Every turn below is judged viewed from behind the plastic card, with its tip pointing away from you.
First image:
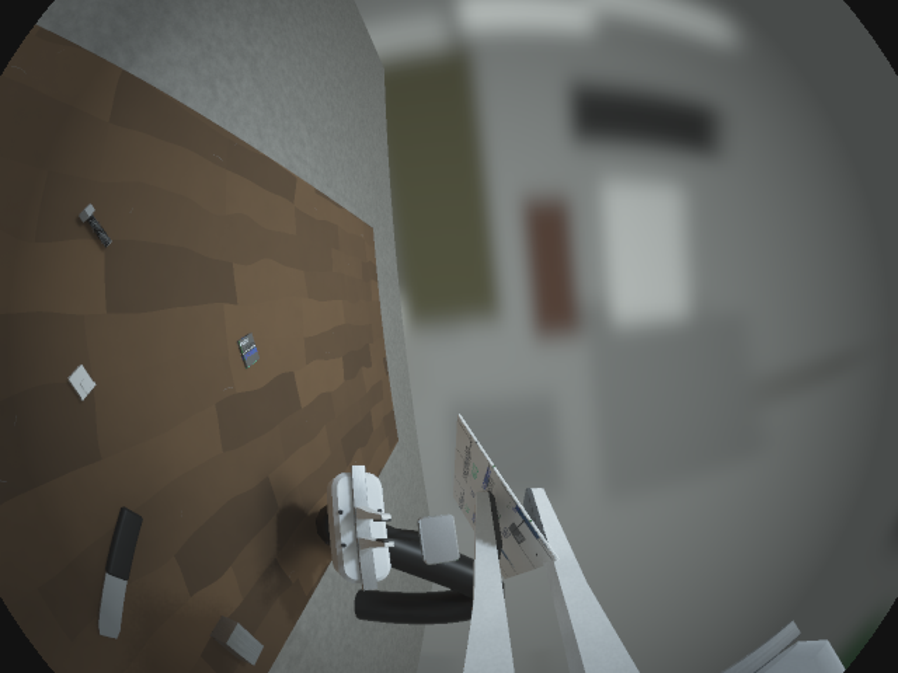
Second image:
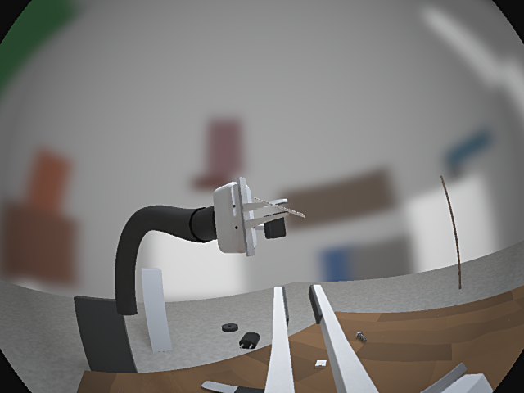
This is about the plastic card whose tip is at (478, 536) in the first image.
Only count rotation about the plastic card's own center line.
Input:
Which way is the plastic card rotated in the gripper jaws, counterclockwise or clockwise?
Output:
Counterclockwise

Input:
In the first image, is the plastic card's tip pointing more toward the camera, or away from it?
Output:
Away
